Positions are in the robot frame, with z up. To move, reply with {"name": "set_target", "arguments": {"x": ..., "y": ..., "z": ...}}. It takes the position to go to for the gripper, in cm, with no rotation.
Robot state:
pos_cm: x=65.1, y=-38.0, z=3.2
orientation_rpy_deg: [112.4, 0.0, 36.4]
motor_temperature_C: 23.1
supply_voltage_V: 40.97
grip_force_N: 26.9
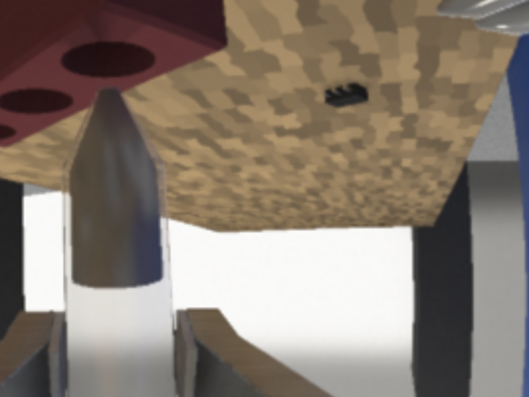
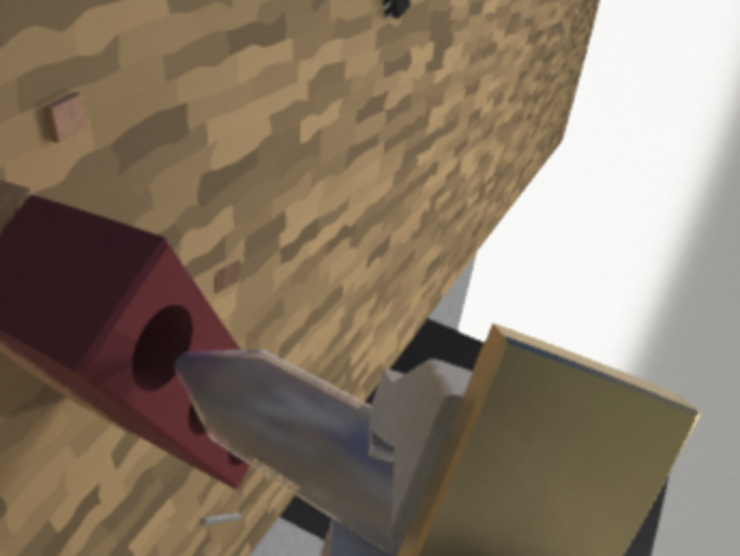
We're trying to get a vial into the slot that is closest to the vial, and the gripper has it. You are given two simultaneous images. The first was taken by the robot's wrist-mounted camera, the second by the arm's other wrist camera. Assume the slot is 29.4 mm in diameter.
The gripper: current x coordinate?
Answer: 65.1
